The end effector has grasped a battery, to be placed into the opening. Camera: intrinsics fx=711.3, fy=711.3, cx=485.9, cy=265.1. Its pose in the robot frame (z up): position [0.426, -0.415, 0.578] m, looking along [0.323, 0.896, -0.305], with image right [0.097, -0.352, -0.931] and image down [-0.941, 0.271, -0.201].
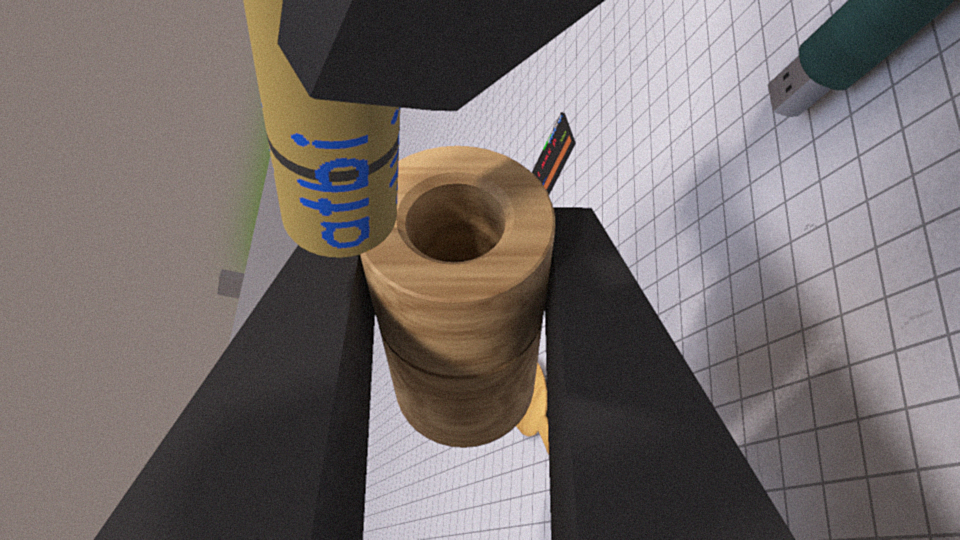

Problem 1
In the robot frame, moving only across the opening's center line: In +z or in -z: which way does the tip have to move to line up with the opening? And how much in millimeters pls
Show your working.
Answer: Move right ≈ 15.3 mm, along [0.27, -0.29, -0.92]
Move away from the camera ≈ 6.1 mm, along [0.92, 0.35, 0.16]
z: 15.3 × -0.92 + 6.1 × 0.16 = -13.1 mm
=> -z, 13.1 mm
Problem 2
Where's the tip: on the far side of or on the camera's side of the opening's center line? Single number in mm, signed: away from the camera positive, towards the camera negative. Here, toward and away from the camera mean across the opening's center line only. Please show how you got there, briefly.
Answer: Tip at [340, 213], opening at [455, 216]
Gap along the axis ≈ 11.6 mm
Pushed straight in, it lands at [354, 265]
Its miss has a component of 33.8 px towards the camera
Scale that way ≈ 5.55 px/mm
Offset = 33.8 / 5.55 = 6.1 mm
=> -6.1
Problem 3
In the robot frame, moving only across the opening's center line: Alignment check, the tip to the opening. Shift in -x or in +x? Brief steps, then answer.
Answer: Move right ≈ 15.3 mm, along [0.27, -0.29, -0.92]
Move away from the camera ≈ 6.1 mm, along [0.92, 0.35, 0.16]
x: 15.3 × 0.27 + 6.1 × 0.92 = 9.7 mm
=> +x
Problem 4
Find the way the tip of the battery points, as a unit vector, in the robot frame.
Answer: [-0.29, 0.92, -0.25]
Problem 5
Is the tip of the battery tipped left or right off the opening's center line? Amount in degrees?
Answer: Left, 7°
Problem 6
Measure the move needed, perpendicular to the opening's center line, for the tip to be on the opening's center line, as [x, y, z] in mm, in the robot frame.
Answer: [9.8, -2.4, -13.1]
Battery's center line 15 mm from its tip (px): [334, 126]
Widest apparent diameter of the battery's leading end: 115 px
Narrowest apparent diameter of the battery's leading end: 87 px
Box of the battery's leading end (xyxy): [282, 171, 396, 259]
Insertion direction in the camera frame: [0.00, 0.57, 0.82]
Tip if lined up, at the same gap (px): [452, 161]
